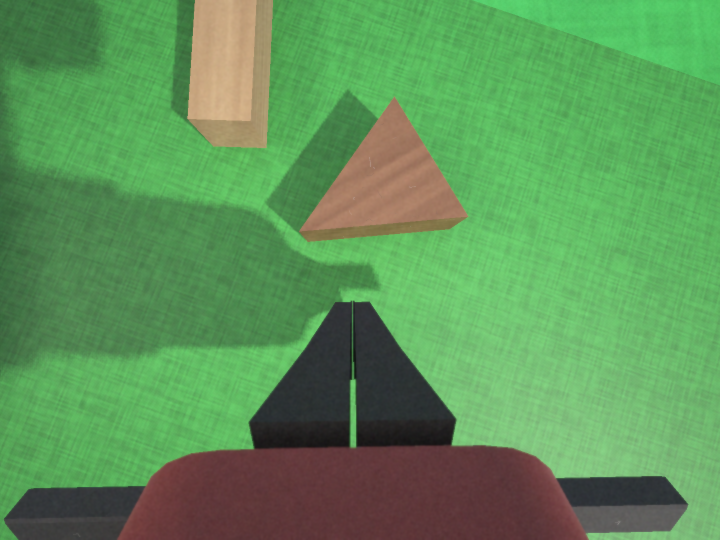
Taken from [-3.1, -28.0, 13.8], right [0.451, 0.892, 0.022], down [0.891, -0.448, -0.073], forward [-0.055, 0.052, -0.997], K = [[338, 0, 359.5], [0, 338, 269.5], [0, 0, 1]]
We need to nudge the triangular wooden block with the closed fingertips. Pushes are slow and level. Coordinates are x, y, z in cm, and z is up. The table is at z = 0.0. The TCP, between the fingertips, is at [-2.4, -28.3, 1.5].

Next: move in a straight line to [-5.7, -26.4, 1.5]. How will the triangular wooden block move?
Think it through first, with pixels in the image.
The push goes from [352, 314] to [359, 211].
In the image, it goes mostly up.
The center of mass is at [384, 190].
The push's line passes left of the center of mass.
Pushing up, left of the center of mass, turns it clockwise.
Answer: It slides, and turns clockwise by about 15° (seen from above).
